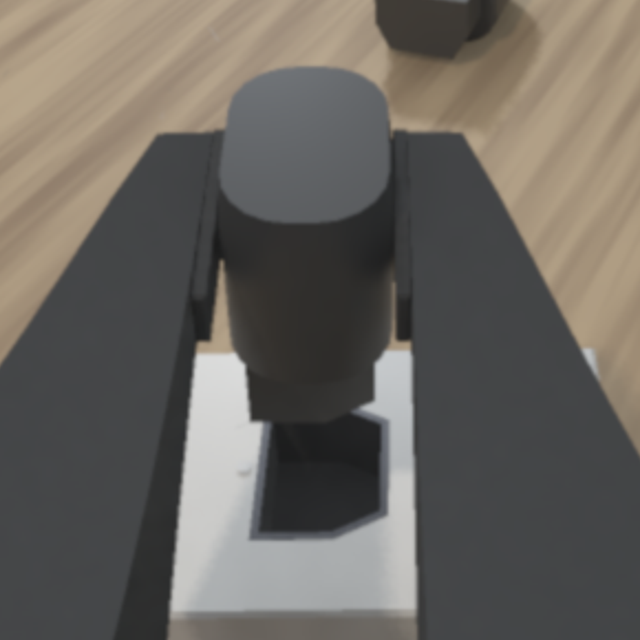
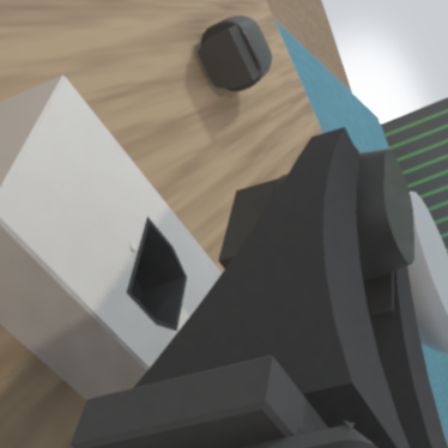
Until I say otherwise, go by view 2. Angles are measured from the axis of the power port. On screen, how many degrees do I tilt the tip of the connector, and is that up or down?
5°, down
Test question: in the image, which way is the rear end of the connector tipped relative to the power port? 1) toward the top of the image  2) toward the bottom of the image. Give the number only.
2
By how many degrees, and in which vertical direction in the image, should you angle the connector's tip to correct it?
5° down
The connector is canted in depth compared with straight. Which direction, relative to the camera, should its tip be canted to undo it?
Toward the camera
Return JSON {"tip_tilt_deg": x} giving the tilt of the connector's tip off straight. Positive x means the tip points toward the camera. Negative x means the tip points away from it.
{"tip_tilt_deg": -4}
